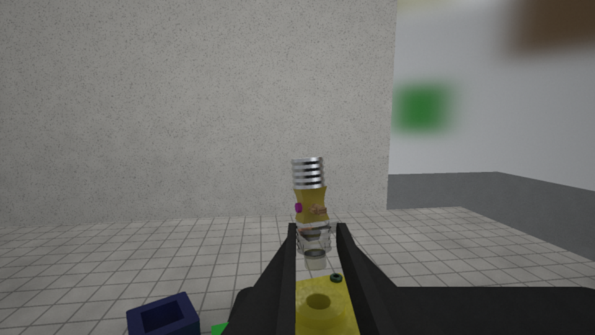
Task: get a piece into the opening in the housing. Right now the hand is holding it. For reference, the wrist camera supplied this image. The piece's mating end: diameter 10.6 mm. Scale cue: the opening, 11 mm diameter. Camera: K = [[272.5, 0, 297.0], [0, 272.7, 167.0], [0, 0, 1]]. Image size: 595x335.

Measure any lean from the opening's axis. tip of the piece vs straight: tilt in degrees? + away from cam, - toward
-6°
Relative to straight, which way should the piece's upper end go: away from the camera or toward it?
Its upper end should go toward the camera.
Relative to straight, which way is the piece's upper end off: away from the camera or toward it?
Its upper end is off away from the camera.
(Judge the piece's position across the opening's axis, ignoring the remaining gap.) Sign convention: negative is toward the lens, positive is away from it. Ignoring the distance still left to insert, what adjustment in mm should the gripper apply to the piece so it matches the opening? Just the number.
-11.0
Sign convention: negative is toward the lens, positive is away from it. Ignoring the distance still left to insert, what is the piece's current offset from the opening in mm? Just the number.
11.0
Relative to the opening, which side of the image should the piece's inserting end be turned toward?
Left
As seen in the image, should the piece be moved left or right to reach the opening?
Right
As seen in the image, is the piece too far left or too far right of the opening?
Too far left
